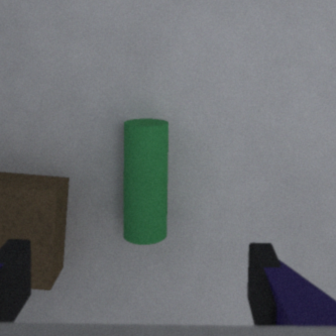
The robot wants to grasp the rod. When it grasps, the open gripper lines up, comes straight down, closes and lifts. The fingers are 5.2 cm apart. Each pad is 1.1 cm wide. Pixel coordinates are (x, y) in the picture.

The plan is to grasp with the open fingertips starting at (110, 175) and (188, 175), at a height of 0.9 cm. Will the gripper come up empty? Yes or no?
No
